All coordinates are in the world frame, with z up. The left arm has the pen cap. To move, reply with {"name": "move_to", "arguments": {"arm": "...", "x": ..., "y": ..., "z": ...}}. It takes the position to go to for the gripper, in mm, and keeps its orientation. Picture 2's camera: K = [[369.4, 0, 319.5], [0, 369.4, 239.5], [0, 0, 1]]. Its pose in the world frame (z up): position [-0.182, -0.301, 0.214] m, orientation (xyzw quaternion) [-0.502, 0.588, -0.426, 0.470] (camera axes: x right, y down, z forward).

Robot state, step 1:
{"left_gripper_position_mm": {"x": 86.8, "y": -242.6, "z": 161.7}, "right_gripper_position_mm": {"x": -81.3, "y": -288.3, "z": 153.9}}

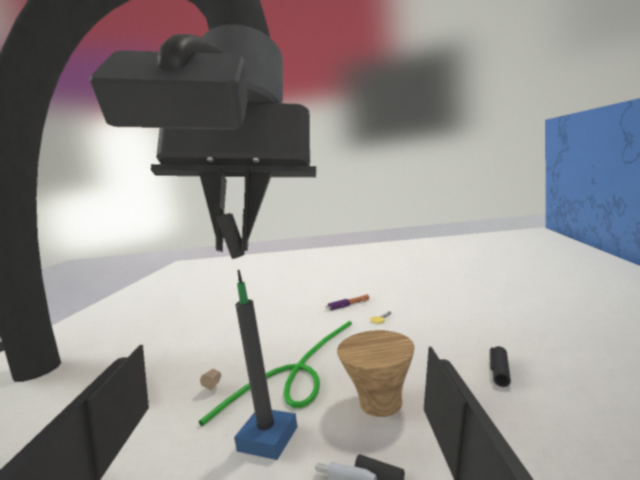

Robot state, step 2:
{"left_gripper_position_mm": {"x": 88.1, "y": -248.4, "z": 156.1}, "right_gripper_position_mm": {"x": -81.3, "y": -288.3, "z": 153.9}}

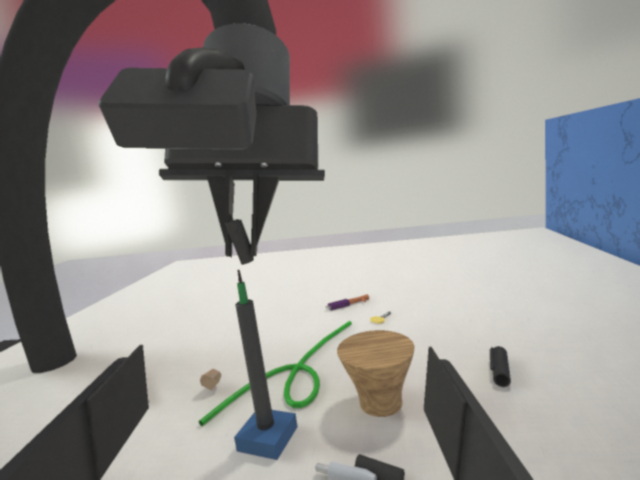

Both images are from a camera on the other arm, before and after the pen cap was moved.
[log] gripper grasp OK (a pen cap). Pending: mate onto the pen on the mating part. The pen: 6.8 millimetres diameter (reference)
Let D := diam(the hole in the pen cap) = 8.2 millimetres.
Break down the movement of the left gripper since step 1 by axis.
{"x": 1.3, "y": -5.8, "z": -5.6}

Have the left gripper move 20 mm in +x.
{"name": "move_to", "arguments": {"arm": "left", "x": 108.1, "y": -248.4, "z": 156.1}}
